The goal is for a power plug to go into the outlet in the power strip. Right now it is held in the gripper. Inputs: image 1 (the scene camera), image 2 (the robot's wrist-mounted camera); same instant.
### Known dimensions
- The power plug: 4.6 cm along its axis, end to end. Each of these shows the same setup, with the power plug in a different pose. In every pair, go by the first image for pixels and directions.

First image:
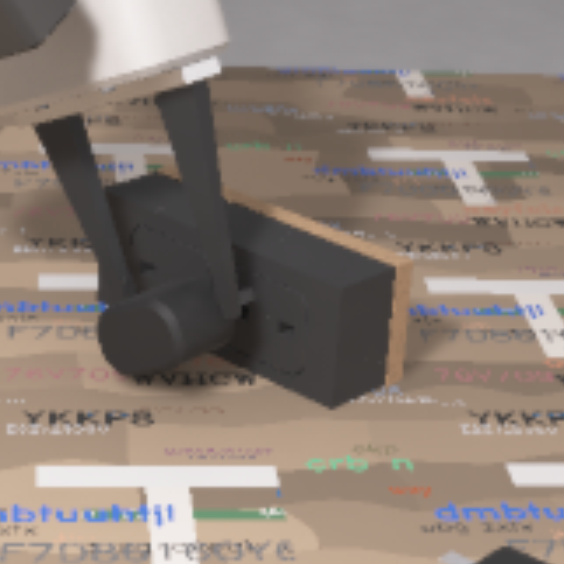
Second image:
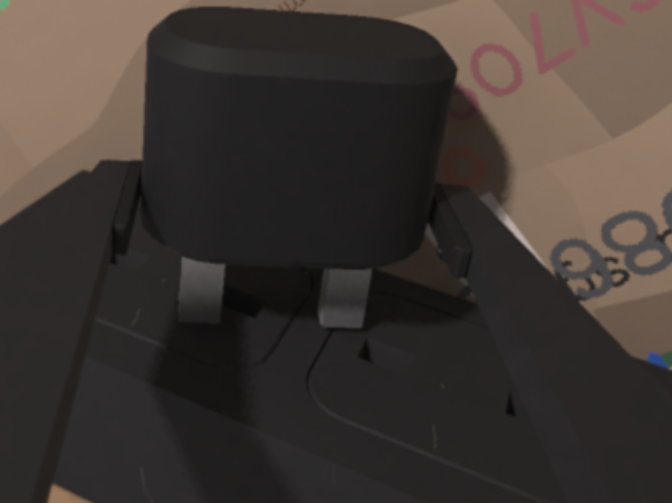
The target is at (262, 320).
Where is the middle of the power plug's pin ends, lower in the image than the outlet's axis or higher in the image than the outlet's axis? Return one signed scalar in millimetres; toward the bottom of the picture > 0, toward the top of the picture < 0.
-11.6
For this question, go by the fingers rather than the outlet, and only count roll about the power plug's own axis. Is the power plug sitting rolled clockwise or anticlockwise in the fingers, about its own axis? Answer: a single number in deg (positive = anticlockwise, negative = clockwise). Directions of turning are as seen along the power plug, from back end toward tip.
+2.7
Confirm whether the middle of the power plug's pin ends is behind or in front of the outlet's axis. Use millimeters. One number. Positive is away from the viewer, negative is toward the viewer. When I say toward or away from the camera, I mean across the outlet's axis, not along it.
+12.8
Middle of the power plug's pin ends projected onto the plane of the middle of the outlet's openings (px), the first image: (227, 298)

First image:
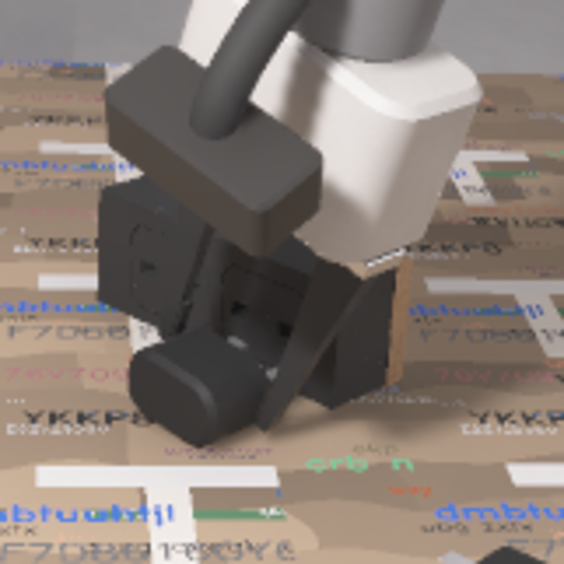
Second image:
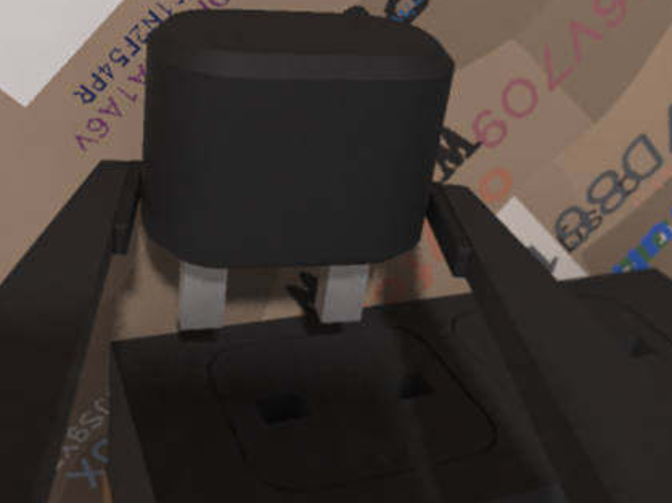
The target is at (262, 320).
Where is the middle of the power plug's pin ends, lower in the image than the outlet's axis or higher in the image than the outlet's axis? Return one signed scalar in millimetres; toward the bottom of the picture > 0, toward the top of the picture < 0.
+12.6
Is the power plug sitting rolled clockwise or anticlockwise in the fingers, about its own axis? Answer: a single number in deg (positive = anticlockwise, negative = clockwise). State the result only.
+10.5
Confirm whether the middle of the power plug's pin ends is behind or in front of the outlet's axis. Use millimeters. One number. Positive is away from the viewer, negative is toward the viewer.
-5.5
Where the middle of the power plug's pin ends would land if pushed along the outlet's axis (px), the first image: (286, 350)

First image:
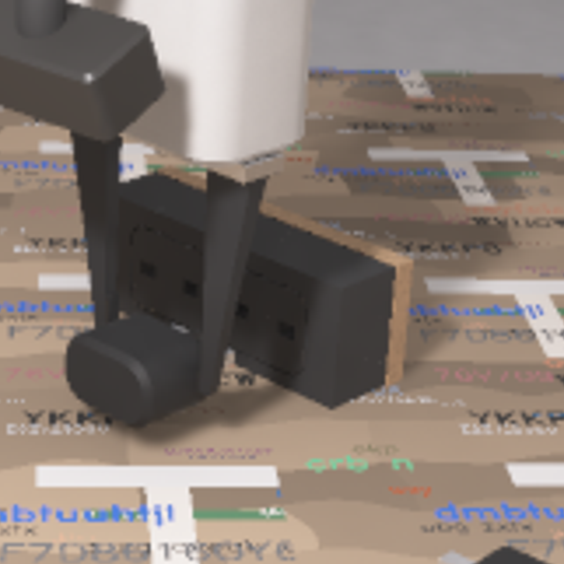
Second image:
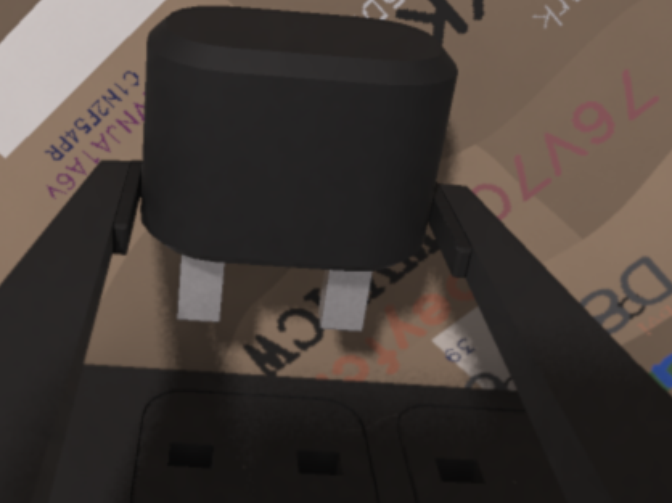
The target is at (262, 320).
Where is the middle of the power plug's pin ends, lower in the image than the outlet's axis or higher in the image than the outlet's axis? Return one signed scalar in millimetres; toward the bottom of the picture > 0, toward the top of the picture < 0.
-0.1
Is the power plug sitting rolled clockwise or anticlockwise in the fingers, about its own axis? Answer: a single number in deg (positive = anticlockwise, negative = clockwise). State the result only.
0.0
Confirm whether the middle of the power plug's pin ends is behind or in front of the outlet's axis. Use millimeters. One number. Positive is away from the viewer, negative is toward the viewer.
-0.6
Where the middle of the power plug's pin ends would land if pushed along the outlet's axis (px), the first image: (264, 319)

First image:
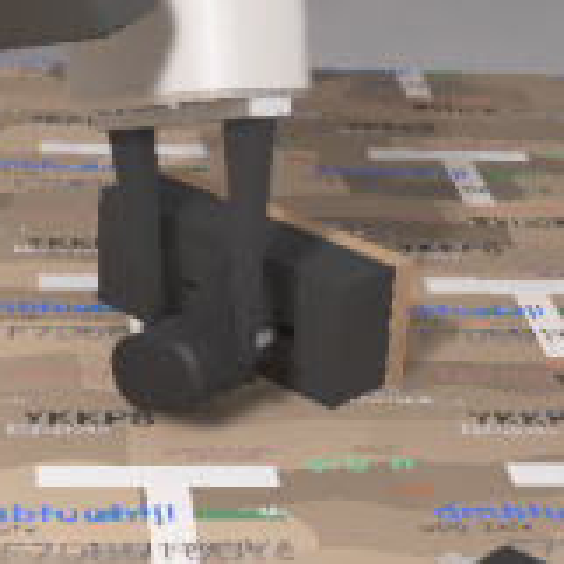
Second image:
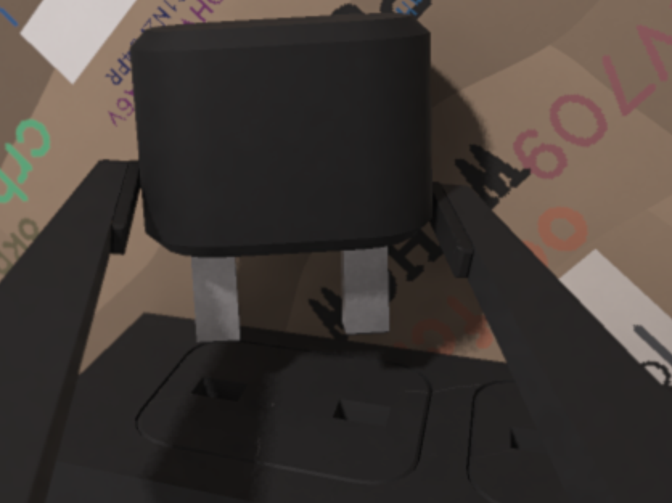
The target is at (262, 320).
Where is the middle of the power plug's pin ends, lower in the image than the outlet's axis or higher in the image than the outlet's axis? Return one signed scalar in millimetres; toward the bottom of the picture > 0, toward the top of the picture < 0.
+1.9
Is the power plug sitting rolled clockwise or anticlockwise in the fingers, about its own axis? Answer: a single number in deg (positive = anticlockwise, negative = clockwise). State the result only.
-1.1
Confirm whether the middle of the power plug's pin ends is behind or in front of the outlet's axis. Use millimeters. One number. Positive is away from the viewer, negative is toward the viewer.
+1.2
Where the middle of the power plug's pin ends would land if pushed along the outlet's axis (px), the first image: (262, 326)
